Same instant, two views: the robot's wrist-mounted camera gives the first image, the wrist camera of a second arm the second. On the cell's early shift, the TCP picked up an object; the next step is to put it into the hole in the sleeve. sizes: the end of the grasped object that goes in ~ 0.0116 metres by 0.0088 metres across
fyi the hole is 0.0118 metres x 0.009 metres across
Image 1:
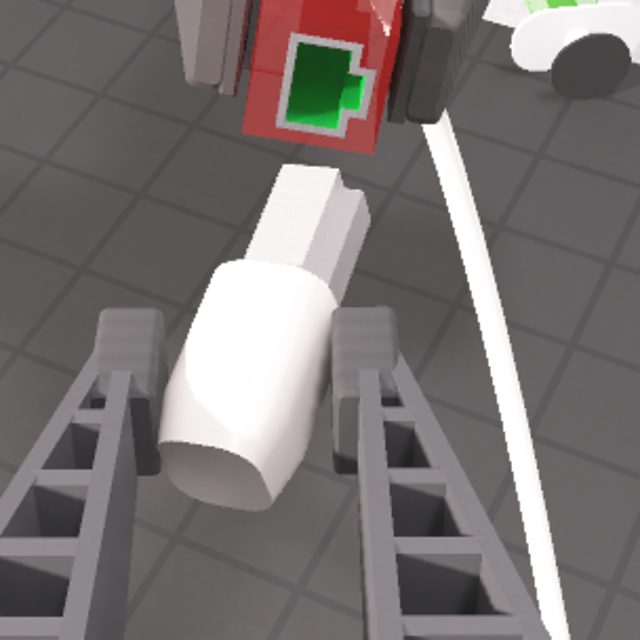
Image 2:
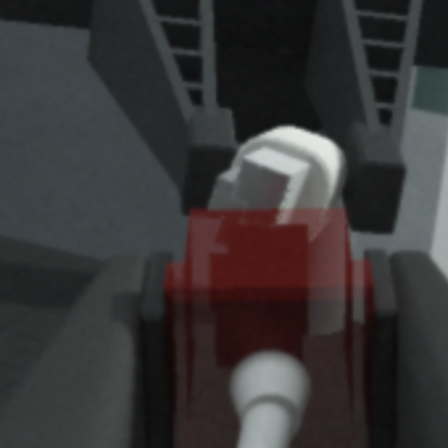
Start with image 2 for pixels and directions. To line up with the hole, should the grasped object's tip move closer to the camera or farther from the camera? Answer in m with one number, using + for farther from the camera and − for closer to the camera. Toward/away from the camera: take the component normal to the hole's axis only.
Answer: -0.0003
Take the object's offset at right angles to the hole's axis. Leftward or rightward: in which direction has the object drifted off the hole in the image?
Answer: Leftward
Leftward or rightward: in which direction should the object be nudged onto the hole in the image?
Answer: Rightward
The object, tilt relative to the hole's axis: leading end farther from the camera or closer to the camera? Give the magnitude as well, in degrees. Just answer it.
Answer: 15° closer
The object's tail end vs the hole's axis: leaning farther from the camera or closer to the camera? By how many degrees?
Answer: 15° farther
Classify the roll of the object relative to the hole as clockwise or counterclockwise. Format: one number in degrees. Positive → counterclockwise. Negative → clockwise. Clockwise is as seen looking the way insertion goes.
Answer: 19
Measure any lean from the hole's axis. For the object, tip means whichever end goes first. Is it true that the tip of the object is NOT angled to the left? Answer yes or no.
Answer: no
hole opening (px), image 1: [318, 86]
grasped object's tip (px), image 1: [322, 199]
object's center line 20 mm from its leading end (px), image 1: [267, 340]
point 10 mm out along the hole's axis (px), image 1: [312, 133]
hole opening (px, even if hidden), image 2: [268, 281]
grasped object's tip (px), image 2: [252, 209]
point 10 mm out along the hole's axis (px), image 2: [268, 245]
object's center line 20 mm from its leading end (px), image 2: [281, 191]
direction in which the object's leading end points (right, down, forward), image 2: [-0.19, 0.08, -0.98]
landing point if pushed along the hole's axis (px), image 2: [251, 284]
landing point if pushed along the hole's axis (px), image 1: [333, 91]
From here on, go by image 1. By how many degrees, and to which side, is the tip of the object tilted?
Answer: 12° to the right
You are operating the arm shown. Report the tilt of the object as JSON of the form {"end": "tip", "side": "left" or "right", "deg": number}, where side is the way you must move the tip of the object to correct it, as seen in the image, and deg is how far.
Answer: {"end": "tip", "side": "left", "deg": 12}
